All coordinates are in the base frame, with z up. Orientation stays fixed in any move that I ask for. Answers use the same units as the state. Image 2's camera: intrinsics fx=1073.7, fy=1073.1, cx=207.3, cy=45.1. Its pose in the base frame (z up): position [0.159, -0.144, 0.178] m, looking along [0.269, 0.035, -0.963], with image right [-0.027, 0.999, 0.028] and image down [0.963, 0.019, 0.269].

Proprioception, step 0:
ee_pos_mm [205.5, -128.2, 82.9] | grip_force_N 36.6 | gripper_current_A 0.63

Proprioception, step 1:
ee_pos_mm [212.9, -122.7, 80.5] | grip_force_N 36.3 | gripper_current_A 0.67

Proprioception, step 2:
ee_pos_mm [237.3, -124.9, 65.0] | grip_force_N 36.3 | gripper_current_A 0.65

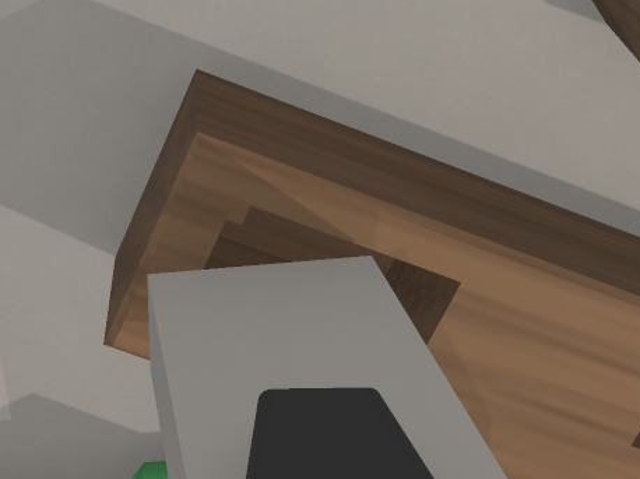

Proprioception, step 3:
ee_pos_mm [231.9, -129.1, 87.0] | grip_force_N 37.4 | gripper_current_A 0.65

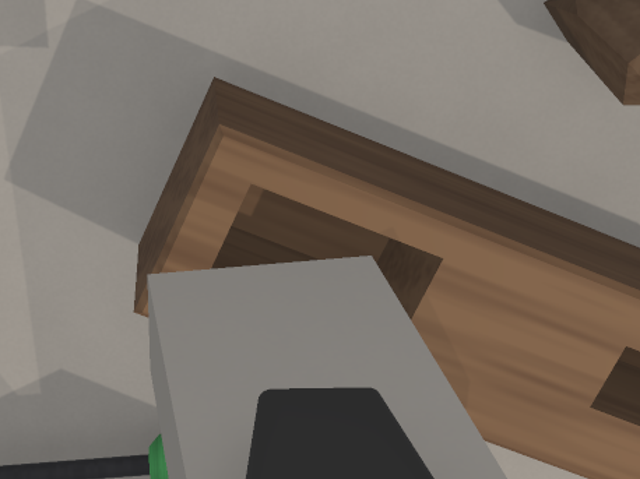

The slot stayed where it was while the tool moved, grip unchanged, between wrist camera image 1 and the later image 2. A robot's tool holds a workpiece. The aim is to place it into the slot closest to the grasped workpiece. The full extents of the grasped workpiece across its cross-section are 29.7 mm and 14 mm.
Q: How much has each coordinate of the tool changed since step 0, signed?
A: [26.4, -0.9, 4.1]
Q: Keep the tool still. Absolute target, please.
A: [231.9, -129.1, 87.0]
